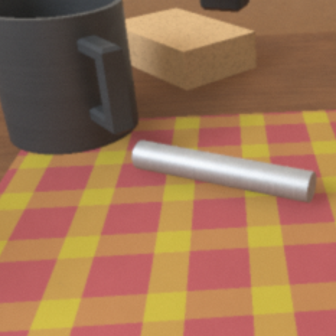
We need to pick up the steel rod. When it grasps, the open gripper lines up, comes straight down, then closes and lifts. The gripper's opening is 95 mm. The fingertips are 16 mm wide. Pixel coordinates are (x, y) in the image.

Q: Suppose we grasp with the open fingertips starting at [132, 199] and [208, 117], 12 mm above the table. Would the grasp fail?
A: Yes.
